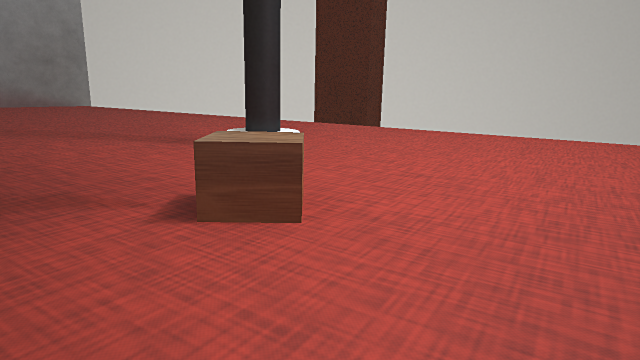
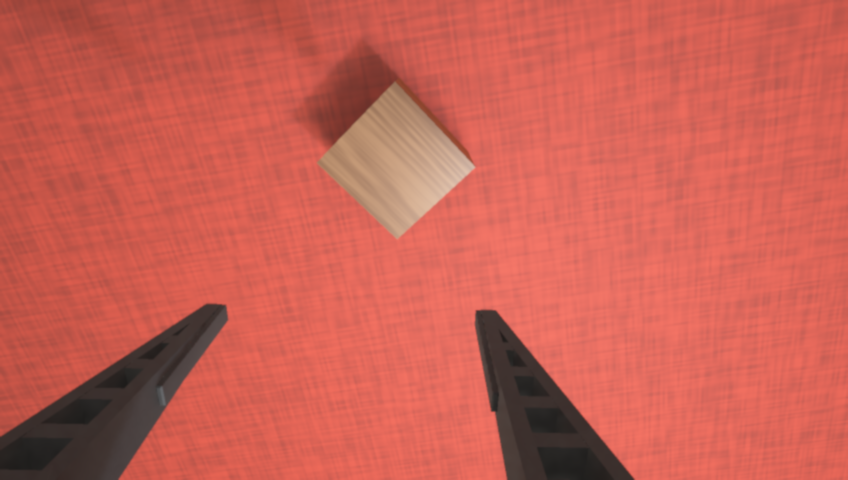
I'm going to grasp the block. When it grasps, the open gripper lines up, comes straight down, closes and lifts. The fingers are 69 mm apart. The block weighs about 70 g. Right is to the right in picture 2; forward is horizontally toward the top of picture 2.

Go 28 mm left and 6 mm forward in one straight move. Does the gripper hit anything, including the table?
No
